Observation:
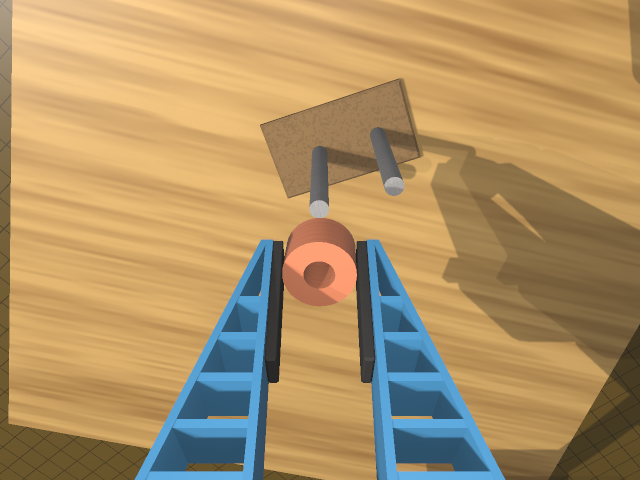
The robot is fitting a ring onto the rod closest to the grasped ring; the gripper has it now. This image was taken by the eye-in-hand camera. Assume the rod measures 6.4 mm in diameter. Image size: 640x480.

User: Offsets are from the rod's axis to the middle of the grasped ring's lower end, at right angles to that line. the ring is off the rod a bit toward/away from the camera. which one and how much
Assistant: toward, 3.9 mm

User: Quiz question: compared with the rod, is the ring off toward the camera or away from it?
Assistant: Toward it

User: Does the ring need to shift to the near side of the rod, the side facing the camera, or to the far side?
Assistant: far
